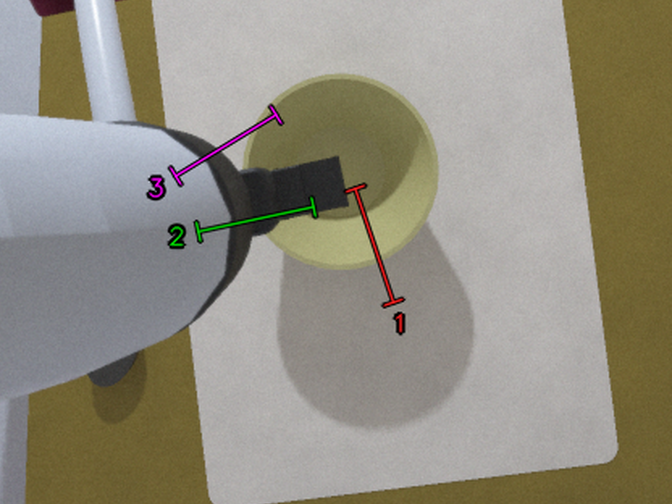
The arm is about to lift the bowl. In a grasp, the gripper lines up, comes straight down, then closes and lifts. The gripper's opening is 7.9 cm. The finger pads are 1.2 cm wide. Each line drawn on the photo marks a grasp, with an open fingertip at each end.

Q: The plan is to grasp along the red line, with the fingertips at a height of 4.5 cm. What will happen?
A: It swings in the fingers, since they grip too far from its center of mass.
